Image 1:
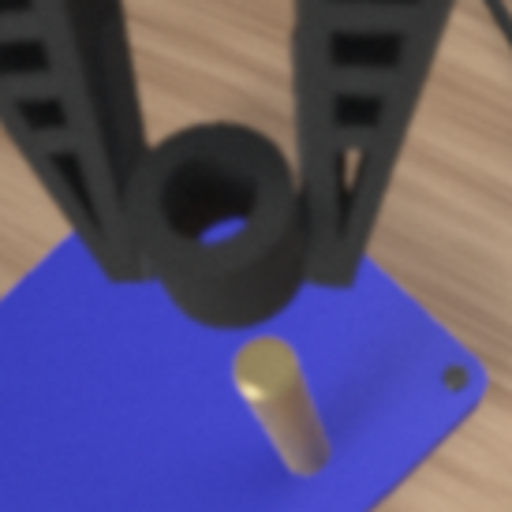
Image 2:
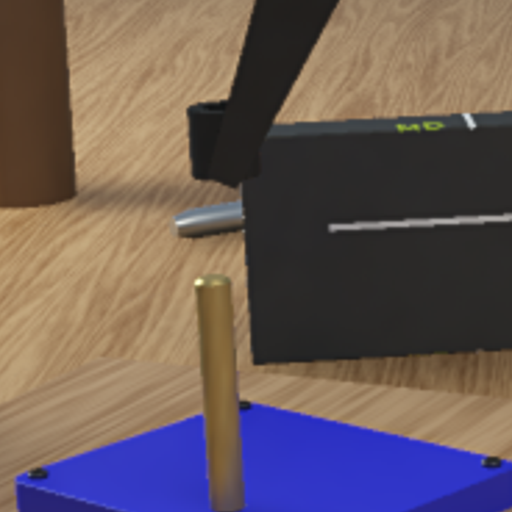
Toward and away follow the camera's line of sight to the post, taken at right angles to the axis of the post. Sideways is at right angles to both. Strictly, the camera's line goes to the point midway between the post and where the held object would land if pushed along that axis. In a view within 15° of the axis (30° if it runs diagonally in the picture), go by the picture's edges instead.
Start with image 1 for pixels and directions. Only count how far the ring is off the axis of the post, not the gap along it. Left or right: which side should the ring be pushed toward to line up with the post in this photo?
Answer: left
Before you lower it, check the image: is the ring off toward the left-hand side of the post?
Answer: No
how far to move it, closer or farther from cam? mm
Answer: closer, 4.0 mm
